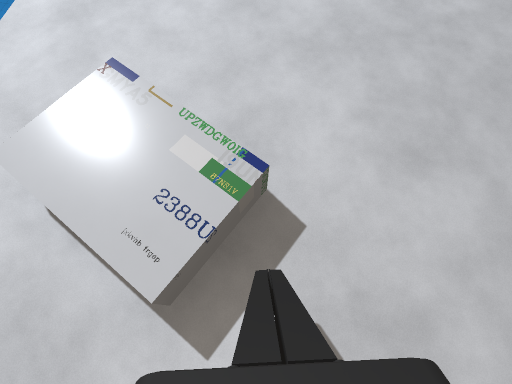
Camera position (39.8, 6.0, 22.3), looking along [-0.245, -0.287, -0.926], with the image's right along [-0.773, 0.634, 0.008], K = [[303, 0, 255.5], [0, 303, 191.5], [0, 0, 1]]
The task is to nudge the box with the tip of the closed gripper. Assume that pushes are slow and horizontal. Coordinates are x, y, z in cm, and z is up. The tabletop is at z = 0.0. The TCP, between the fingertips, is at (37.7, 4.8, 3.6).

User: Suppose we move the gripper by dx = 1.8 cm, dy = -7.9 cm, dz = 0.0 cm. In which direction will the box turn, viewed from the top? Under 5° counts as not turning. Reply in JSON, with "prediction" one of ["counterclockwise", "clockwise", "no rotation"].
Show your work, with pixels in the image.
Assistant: The push goes from (268, 273) to (171, 195).
In the image, it goes mostly left.
The center of mass is at (139, 172). Projected to the push's height, it's at (131, 163).
The push's line passes through the center of mass.
Pushing left, through the center of mass, slides it with almost no turn.
Answer: {"prediction": "no rotation"}
